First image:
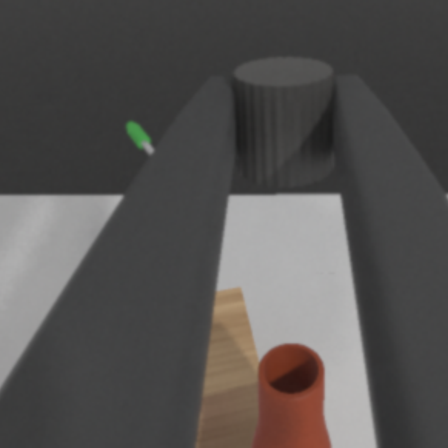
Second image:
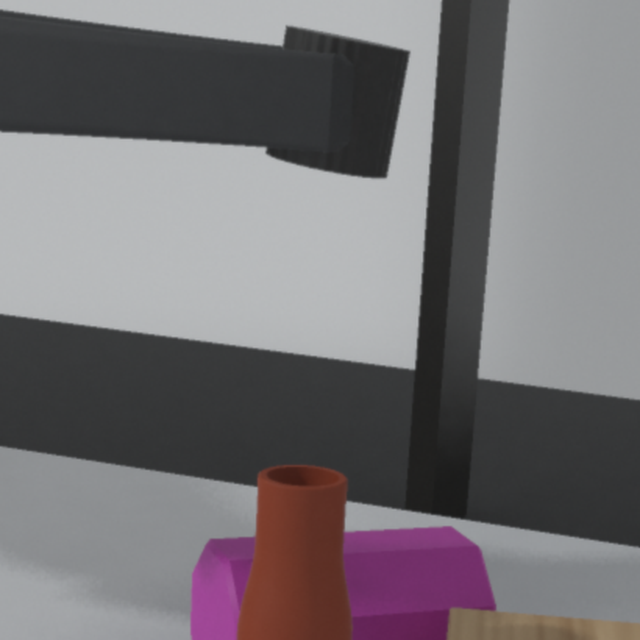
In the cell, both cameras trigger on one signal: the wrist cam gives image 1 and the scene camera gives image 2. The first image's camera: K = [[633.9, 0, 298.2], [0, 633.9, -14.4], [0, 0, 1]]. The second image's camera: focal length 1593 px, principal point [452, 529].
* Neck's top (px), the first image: [291, 369]
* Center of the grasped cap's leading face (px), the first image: [285, 164]
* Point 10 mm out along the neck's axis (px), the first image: [291, 338]
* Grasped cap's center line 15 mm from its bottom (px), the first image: [284, 104]
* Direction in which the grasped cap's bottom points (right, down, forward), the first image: [0.02, 0.99, 0.16]
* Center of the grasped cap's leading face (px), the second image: [326, 165]
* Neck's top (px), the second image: [303, 476]
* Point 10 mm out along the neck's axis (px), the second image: [305, 426]
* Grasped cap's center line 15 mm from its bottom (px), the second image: [340, 83]
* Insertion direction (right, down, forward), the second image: [-0.08, 0.95, 0.29]
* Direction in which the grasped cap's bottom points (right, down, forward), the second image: [-0.20, 0.93, 0.30]
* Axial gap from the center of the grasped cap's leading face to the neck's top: 59.9 mm
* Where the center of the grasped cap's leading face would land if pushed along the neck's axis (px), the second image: [310, 475]
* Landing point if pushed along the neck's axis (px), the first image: [286, 366]
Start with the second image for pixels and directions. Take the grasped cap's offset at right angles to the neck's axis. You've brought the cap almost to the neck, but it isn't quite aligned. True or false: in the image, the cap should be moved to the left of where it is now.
True
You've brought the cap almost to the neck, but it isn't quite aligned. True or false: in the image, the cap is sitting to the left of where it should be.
False
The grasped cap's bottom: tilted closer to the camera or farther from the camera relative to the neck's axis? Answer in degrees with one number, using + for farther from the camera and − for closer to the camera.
1.4
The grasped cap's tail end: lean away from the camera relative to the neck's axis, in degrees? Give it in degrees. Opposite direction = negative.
-1.4
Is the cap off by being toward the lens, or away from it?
Away from the lens, 0.8 mm.
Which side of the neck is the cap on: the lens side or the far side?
the far side
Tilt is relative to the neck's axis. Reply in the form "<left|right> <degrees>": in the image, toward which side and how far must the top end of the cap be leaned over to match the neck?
left 6.8
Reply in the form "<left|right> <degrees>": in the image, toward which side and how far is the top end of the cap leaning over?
right 6.8
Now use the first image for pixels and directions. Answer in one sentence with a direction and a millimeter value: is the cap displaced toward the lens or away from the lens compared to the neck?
It is displaced 1.0 mm away from the lens.
